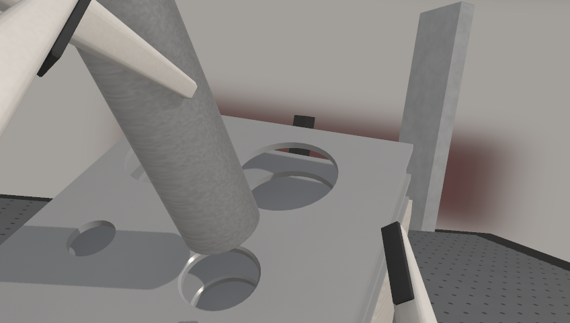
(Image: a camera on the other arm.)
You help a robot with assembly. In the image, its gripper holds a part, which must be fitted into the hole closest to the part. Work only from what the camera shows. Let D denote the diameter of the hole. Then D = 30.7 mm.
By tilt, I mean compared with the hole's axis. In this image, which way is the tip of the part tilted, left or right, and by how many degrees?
Right, 9 degrees
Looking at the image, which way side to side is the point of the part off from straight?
Right
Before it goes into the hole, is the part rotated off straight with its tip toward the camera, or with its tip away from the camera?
It's rotated with its tip toward the camera.
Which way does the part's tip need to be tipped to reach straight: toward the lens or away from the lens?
Away from the lens, by 3°.
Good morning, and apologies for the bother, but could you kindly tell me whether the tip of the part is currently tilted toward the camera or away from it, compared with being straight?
Toward
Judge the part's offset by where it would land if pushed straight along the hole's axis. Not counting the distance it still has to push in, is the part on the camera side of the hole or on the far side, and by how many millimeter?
On the far side, 3.8 mm.
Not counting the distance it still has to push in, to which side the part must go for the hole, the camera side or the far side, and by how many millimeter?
To the camera side, 3.8 mm.
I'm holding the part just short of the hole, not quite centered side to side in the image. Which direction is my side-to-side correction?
Leftward.
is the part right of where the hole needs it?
yes
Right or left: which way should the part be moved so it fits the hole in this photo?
left
